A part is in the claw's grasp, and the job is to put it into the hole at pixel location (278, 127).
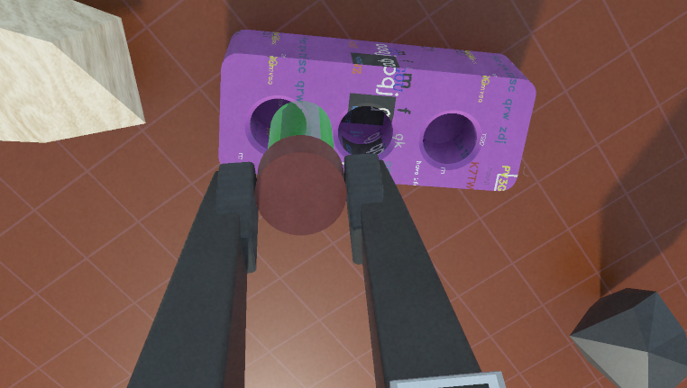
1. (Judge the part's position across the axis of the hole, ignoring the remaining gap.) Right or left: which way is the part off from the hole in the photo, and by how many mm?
Right, 6.9 mm
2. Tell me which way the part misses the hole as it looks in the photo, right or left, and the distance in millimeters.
Right, 6.9 millimeters
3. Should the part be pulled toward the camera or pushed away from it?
pushed
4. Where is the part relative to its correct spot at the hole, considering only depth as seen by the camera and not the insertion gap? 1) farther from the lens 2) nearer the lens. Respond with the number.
2
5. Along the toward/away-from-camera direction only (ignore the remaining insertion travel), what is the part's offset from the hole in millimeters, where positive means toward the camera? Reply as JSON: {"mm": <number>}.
{"mm": 8.4}
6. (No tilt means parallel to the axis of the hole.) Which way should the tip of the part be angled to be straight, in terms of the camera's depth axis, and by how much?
Toward the camera, 1.7°
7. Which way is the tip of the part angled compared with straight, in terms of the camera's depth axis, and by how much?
Away from the camera, 1.7°
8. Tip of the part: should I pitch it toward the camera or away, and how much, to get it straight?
Toward, 1.7°
